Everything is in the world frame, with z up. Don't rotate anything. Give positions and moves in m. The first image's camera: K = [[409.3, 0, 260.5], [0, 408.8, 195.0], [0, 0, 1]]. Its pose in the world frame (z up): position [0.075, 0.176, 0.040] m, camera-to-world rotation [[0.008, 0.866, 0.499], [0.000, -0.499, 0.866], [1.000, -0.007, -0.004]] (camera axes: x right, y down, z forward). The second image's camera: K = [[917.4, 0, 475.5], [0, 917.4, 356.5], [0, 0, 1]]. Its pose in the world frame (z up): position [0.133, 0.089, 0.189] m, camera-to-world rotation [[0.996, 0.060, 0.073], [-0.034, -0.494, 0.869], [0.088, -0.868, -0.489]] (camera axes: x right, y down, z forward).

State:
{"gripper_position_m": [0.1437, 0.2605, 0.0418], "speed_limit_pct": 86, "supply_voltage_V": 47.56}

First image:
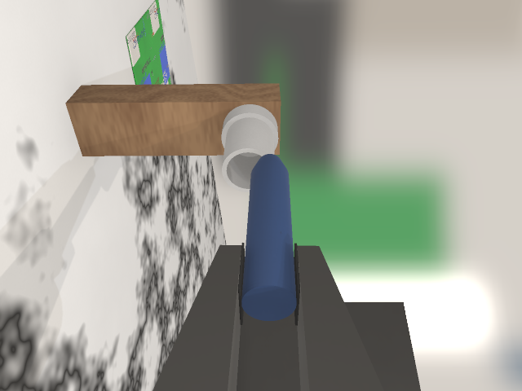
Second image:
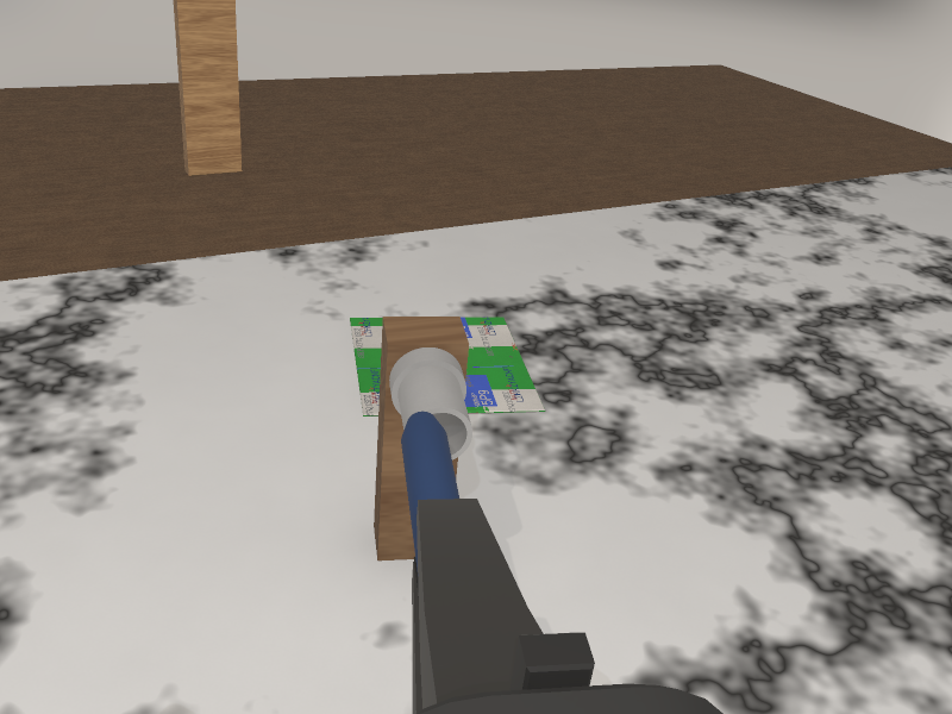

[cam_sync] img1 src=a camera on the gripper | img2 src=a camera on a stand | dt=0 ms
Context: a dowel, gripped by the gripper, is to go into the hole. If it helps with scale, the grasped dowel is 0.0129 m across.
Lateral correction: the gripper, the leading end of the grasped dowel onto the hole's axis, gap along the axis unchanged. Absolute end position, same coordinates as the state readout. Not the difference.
[0.1499, 0.2613, 0.0340]
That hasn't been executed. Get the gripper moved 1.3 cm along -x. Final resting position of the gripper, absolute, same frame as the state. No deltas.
[0.1307, 0.2605, 0.0418]
